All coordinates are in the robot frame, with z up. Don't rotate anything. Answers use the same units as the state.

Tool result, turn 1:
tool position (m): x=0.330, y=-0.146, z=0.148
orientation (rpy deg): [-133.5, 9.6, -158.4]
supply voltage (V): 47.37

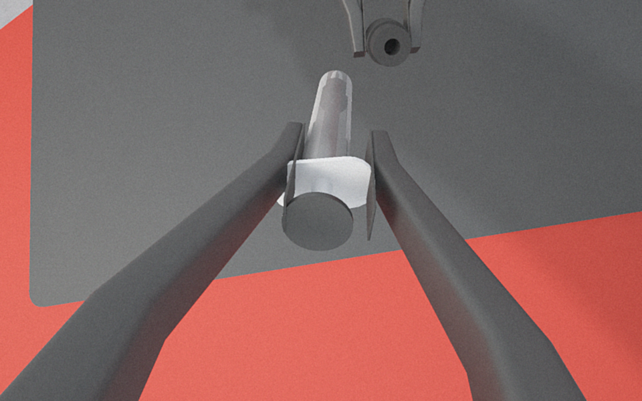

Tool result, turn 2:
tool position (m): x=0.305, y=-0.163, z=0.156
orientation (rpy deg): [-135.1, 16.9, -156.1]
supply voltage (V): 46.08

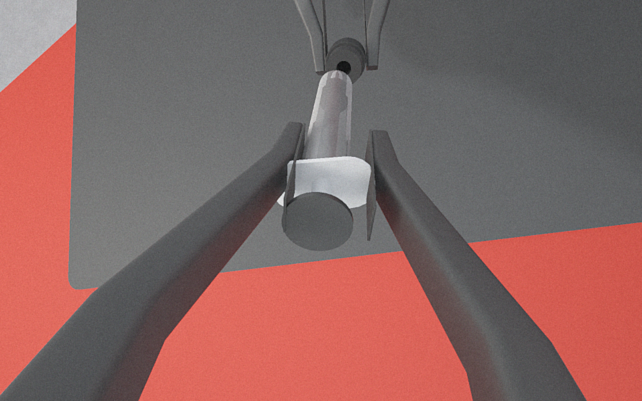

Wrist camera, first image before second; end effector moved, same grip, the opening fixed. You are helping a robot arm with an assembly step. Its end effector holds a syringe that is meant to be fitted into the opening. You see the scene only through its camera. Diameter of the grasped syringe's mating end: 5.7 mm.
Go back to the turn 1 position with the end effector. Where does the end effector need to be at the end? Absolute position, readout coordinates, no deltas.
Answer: x=0.330, y=-0.146, z=0.148
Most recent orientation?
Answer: [-135.1, 16.9, -156.1]
